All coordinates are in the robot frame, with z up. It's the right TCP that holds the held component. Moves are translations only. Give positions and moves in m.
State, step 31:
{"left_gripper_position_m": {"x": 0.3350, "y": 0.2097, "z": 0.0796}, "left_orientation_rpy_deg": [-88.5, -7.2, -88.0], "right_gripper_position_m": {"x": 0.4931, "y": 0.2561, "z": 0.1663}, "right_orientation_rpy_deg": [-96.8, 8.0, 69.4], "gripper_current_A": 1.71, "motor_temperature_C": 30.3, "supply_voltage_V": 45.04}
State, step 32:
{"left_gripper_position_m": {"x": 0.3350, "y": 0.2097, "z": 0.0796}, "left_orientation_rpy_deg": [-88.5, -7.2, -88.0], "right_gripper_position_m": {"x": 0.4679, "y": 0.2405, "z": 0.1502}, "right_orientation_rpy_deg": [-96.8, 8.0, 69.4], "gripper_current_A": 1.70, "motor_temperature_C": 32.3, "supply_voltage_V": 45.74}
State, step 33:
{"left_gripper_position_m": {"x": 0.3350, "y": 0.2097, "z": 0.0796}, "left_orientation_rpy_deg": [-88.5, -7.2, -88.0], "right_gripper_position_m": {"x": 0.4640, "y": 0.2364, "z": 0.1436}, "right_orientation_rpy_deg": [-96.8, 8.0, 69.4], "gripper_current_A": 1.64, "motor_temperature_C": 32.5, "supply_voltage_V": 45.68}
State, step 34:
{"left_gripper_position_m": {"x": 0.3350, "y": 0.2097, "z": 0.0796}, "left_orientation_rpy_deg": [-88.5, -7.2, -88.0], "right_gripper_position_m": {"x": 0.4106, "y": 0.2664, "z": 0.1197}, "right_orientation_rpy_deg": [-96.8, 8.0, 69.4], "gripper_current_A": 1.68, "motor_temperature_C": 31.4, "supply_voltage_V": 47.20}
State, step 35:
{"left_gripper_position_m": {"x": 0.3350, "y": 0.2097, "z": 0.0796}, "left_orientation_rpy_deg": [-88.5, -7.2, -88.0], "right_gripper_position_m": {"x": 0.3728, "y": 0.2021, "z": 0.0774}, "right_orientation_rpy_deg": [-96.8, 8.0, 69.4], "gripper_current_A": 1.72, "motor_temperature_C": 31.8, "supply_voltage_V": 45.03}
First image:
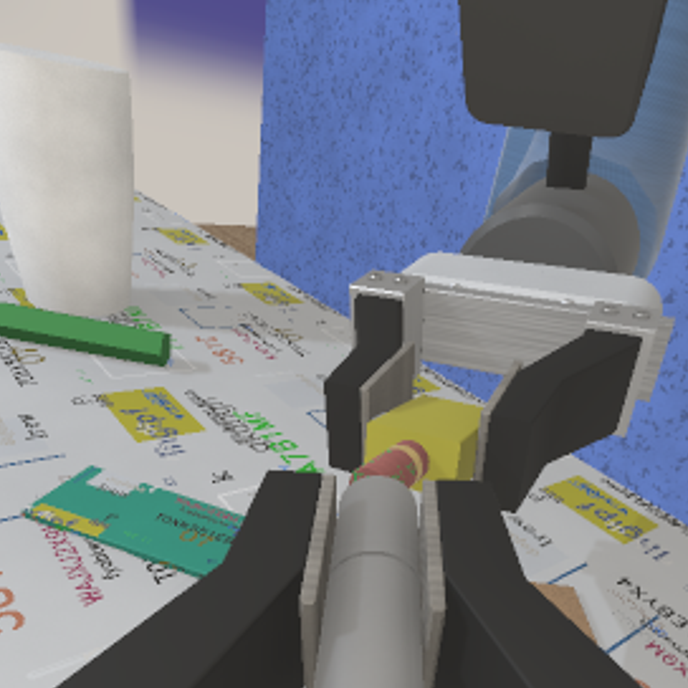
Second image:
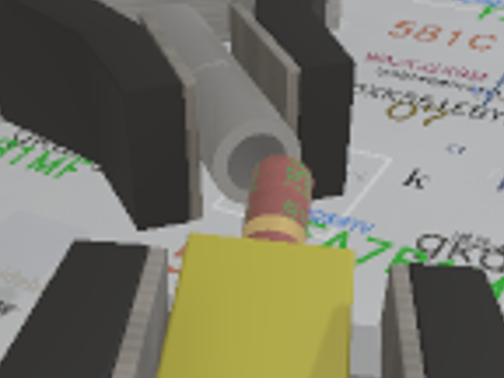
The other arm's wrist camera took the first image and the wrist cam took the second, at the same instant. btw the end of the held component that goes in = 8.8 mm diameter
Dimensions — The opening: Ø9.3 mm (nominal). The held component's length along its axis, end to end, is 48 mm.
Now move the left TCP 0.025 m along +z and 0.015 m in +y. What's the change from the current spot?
{"x": 0.0000, "y": 0.0150, "z": 0.0250}
